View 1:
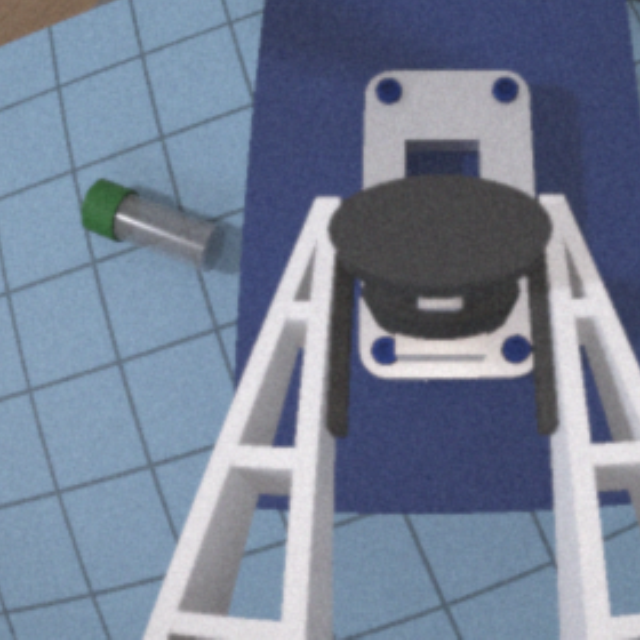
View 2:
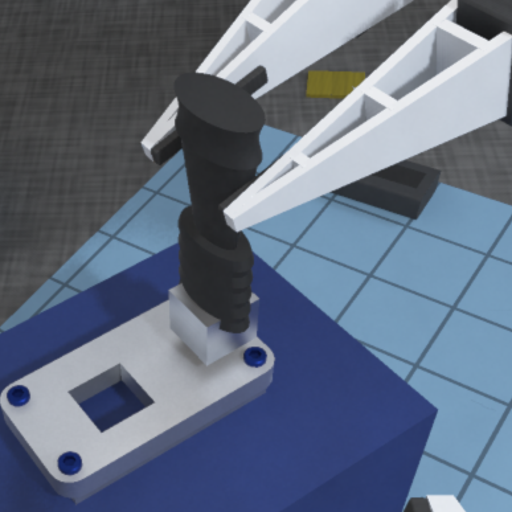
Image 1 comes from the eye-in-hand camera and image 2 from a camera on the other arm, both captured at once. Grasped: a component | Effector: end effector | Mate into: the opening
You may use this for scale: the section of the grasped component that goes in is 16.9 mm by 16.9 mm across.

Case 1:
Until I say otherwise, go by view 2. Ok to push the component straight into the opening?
Not yet. Shift the component 28.5 mm left and 17.8 mm closer to the camera. Then guide it straight in.

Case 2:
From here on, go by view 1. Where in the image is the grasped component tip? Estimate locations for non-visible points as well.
(441, 322)

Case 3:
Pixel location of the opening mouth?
(442, 175)

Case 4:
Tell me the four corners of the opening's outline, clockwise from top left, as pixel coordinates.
(404, 139), (480, 138), (482, 211), (403, 212)

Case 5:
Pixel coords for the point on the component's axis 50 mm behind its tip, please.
(440, 272)

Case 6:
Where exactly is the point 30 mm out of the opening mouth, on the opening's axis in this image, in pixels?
(442, 122)

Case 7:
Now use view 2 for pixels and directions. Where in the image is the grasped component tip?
(212, 334)

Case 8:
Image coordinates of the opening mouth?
(111, 397)

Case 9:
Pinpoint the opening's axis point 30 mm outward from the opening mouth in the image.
(102, 321)

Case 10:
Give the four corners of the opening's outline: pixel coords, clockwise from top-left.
(67, 391), (120, 362), (155, 402), (101, 433)

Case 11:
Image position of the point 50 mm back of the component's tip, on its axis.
(216, 191)

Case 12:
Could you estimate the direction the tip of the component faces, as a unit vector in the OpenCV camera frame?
[0.09, 0.63, 0.77]

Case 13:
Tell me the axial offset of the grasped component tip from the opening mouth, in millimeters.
3.3 mm

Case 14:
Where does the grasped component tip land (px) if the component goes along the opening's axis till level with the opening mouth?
(212, 342)

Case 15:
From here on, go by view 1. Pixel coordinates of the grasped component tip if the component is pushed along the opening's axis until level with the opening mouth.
(441, 324)
